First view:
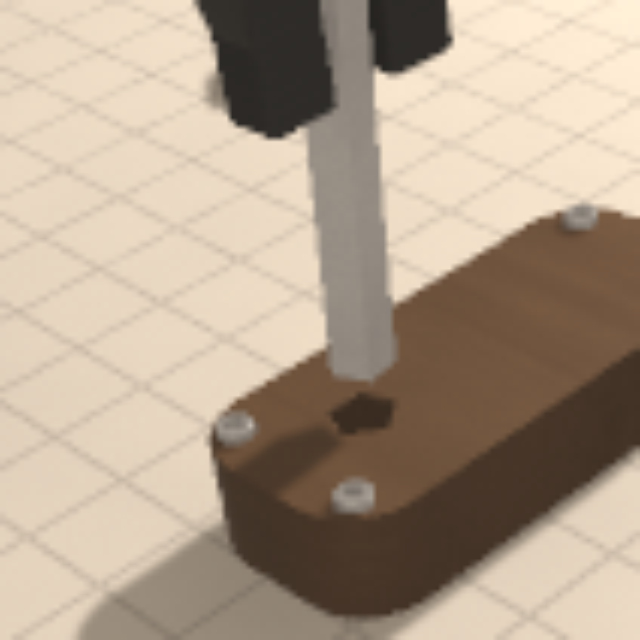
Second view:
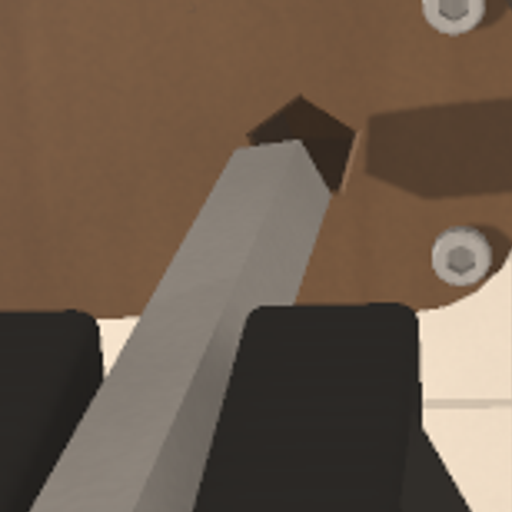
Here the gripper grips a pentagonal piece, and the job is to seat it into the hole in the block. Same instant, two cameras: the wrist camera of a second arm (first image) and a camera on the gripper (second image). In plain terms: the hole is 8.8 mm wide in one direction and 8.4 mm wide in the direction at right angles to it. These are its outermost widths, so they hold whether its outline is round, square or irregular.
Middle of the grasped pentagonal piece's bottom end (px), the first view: (361, 363)
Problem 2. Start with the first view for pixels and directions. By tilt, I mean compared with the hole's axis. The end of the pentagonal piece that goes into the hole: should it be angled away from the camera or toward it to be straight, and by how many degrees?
Toward the camera, 2°
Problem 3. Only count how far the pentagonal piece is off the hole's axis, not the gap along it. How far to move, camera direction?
1.5 mm toward the camera.
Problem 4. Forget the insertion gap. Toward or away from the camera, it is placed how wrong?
Too far away from the camera
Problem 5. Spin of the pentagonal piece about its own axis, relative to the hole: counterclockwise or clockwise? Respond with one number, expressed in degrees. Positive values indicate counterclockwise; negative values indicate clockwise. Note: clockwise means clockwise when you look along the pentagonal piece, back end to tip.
-28
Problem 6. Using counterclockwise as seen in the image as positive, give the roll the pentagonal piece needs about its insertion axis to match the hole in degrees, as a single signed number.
28
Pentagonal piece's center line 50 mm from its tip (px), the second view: (145, 475)
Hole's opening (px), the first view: (361, 413)
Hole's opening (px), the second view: (304, 150)
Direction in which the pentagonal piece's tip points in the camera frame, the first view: [0.00, 0.75, 0.66]
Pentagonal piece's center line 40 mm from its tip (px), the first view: (334, 78)
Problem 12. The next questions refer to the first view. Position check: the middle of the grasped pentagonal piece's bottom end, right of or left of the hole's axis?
Right
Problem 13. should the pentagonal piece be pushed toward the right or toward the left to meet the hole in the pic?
toward the left
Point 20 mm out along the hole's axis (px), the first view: (341, 280)
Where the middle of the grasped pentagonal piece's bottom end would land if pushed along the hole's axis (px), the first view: (367, 405)
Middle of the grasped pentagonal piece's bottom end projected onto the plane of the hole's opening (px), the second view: (286, 158)
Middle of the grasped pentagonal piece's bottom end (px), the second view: (276, 185)
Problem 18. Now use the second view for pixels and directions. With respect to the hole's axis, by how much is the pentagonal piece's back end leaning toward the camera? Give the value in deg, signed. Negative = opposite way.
2
